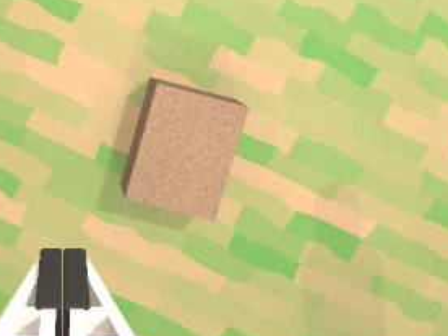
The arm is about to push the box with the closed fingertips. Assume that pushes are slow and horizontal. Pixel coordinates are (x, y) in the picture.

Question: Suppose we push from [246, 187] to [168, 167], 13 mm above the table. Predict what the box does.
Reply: It slides, and turns clockwise by about 30° (seen from above).
